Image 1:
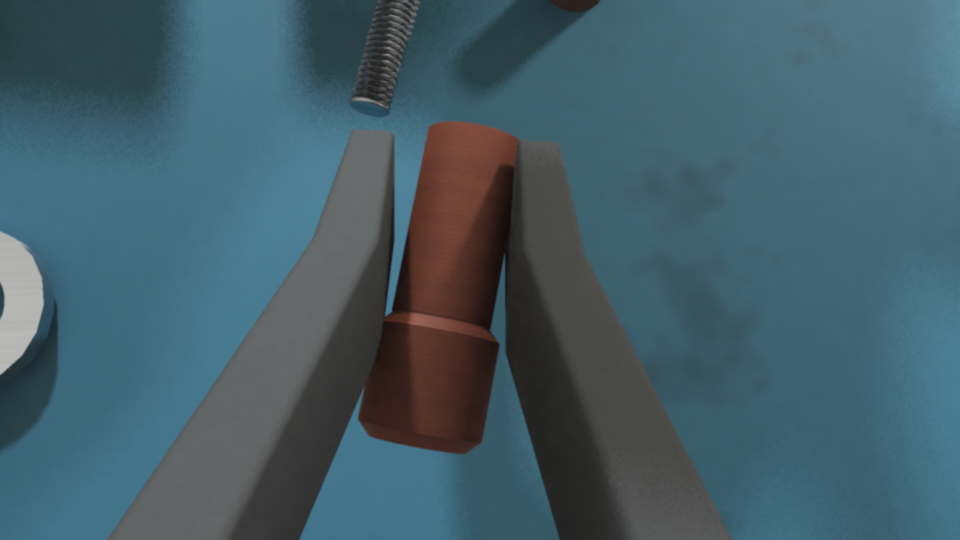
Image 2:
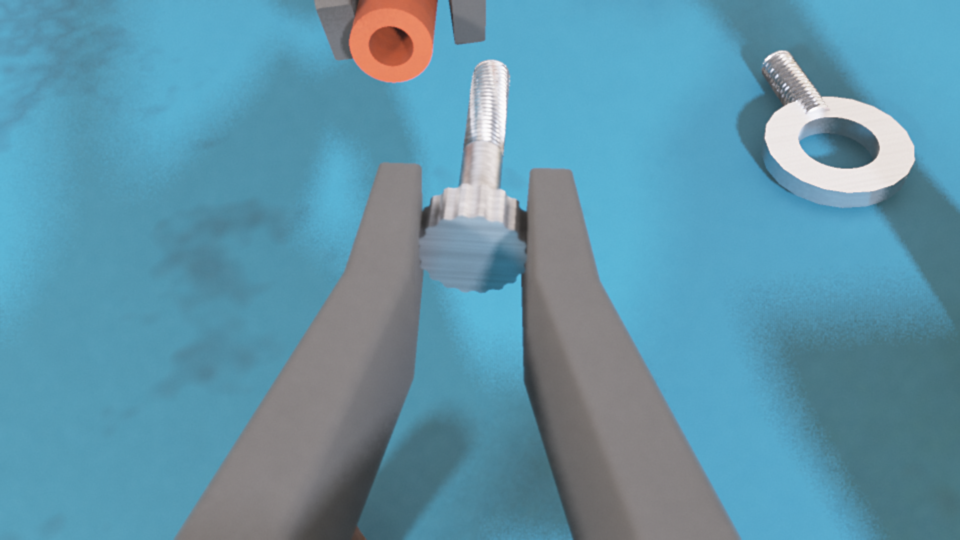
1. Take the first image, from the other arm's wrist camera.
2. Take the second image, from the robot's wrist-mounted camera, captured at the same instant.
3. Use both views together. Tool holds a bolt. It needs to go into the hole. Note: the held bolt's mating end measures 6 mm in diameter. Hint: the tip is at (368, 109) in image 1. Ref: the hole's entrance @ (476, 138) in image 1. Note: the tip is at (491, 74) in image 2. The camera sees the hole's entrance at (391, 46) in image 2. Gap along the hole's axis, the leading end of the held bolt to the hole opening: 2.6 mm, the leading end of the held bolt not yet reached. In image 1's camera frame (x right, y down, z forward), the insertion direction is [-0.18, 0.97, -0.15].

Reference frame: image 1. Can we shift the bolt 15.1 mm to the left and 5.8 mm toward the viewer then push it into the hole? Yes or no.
No. That move goes the wrong way. Swing the bolt's back end 4° to the left and 3° toward the viewer, pivoting on its tip. Shift the bolt 15.1 mm to the right and 5.8 mm toward the viewer. Then push it straight in.

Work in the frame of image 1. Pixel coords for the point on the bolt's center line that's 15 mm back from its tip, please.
(396, 12)

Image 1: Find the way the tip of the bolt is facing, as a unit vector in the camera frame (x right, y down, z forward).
[-0.24, 0.95, -0.20]

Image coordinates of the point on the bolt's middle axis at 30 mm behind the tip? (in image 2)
(477, 204)

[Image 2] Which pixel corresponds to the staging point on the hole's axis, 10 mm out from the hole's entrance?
(385, 80)

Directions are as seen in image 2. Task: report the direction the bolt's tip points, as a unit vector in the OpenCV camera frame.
[0.07, -0.72, 0.69]

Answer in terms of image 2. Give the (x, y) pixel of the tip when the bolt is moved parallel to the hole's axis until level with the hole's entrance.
(491, 65)

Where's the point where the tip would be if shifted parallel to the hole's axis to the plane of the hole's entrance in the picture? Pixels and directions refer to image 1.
(364, 127)

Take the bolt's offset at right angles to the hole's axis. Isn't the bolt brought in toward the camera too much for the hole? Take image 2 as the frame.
No

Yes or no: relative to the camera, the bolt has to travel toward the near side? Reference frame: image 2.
Yes
